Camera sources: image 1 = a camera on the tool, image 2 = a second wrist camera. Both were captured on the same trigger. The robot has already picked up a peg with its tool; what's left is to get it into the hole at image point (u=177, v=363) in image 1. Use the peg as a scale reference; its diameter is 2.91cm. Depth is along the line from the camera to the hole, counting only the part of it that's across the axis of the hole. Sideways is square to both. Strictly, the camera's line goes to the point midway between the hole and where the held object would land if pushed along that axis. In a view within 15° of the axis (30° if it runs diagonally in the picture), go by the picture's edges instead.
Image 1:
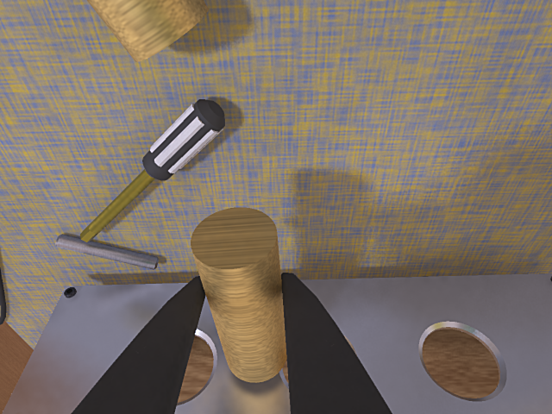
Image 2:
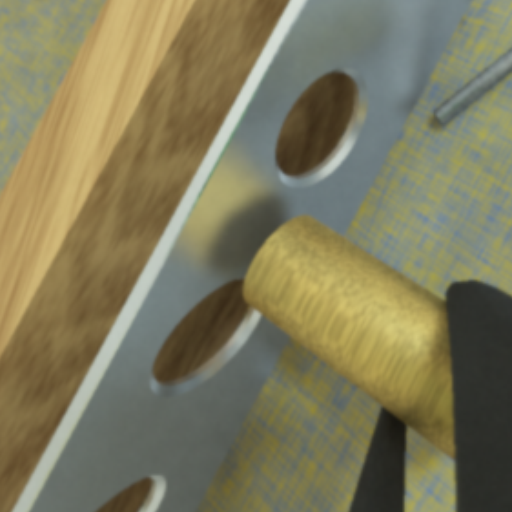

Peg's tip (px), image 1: x=256, y=351
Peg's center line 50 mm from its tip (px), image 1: x=243, y=285
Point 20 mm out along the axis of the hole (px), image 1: x=167, y=343
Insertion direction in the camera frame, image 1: [0.04, 0.74, 0.67]
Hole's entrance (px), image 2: x=325, y=129
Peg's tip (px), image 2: x=282, y=259
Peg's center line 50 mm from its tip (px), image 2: x=428, y=360
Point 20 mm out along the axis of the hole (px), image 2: x=379, y=161
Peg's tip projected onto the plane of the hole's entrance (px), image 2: x=266, y=247
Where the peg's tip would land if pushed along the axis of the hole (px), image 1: x=257, y=358
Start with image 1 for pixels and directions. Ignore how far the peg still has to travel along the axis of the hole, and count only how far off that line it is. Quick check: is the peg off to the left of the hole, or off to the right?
It's off to the right.
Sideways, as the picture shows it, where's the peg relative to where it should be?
Too far right
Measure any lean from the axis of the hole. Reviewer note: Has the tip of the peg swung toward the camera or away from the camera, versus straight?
The tip has swung 2° toward the camera.
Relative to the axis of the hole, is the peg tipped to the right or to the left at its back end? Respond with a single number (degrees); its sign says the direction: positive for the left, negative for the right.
1
